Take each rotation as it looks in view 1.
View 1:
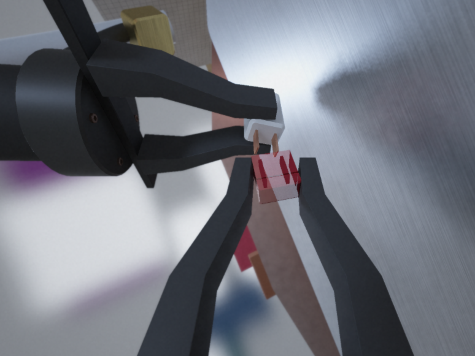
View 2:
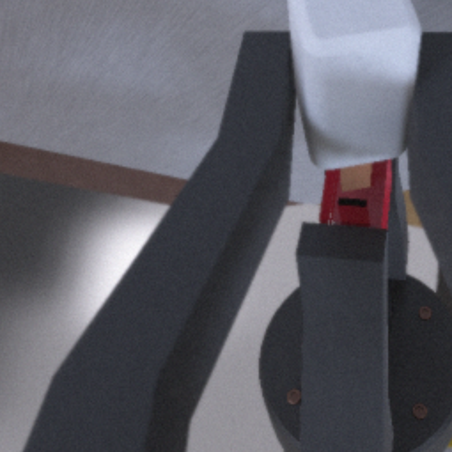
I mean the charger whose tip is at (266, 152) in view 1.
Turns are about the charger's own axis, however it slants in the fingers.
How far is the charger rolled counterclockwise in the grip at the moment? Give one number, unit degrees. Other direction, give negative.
-12
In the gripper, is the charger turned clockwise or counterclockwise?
Clockwise
